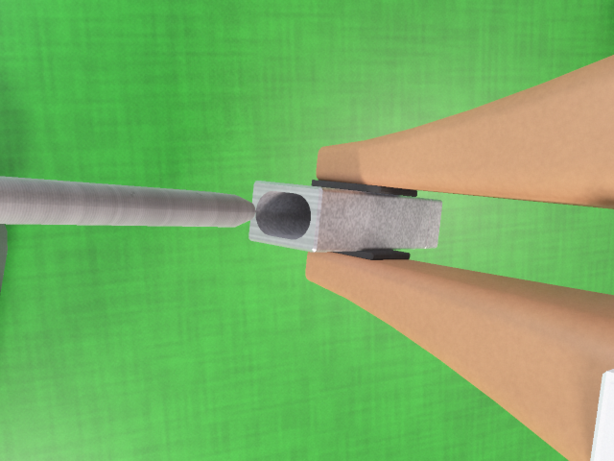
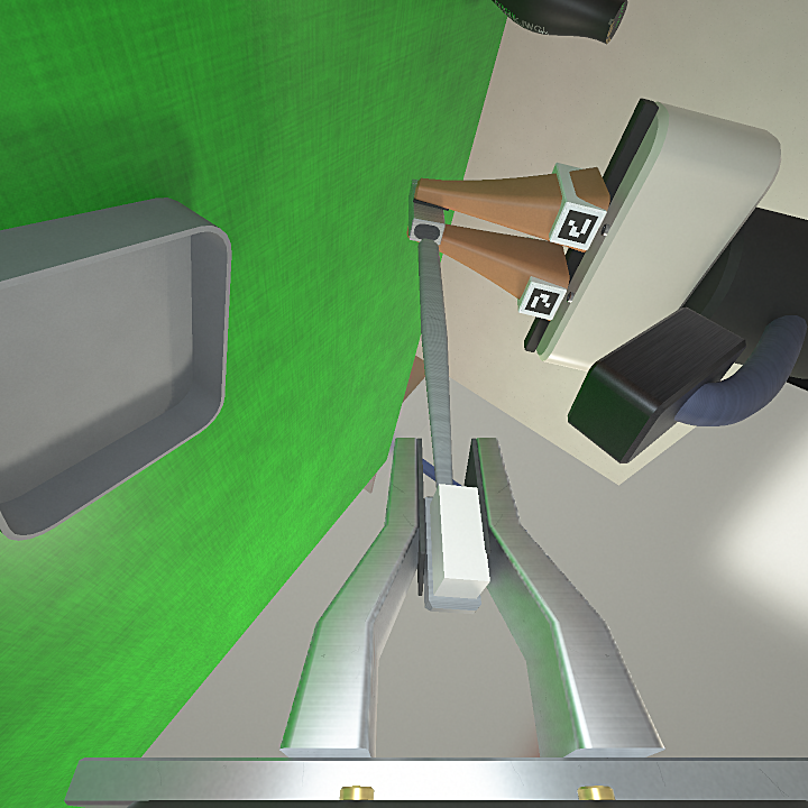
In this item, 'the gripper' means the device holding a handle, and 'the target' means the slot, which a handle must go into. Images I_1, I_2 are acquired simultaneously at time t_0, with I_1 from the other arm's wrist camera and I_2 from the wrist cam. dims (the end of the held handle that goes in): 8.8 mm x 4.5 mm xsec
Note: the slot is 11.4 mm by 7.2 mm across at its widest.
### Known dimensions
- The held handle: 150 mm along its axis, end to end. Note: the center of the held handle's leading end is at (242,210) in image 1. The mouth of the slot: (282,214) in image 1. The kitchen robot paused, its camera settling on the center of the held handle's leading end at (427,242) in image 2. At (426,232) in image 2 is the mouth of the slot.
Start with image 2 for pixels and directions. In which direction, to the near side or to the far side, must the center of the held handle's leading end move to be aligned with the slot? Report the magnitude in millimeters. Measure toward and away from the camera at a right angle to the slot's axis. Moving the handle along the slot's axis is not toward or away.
0.4 mm to the far side

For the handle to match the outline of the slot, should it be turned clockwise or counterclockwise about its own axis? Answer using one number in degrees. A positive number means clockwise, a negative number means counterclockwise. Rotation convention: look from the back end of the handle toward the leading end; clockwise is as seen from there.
0

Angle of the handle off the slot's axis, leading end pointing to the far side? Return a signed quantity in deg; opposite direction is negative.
0

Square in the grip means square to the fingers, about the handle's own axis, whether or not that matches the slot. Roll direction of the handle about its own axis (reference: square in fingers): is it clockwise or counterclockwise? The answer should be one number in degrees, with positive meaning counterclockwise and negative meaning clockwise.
-11

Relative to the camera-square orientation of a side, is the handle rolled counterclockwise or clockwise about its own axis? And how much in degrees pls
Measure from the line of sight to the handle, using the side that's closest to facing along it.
16° clockwise

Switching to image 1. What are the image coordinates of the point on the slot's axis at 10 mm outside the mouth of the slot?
(237,213)

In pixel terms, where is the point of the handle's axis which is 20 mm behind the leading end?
(125,204)

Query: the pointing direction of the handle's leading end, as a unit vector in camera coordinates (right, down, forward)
[0.62, 0.01, 0.79]

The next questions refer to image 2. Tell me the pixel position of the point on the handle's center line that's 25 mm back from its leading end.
(430,274)

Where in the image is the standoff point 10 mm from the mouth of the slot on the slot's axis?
(427,244)

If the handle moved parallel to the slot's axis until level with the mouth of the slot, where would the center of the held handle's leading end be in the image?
(427,231)

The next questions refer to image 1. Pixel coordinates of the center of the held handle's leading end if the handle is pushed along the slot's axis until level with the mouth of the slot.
(282,212)
